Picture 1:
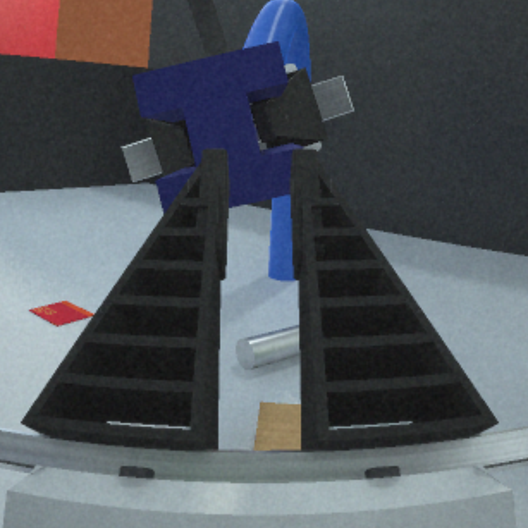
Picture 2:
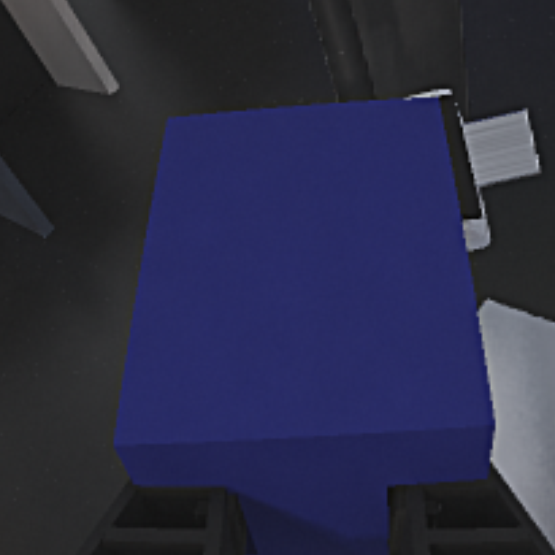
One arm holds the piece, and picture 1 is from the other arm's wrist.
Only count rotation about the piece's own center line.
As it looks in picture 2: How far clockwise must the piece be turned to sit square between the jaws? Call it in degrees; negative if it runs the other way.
5.0
